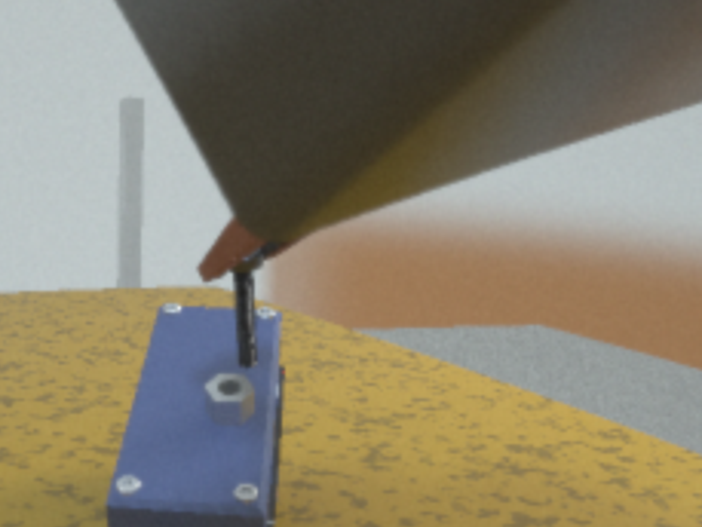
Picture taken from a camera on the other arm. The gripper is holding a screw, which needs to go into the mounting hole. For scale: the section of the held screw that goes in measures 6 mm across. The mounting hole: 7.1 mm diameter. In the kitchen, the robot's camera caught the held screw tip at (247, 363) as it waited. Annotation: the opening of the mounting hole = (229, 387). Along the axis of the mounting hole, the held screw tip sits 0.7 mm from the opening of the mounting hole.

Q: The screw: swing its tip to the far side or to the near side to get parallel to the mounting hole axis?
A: Far side
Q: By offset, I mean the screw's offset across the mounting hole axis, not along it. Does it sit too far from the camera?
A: Yes.
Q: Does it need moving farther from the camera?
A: No.
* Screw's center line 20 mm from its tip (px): (244, 303)
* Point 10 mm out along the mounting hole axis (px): (229, 359)
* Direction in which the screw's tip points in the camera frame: [0.08, 0.82, 0.57]
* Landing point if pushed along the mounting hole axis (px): (247, 365)
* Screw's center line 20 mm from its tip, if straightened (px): (248, 307)
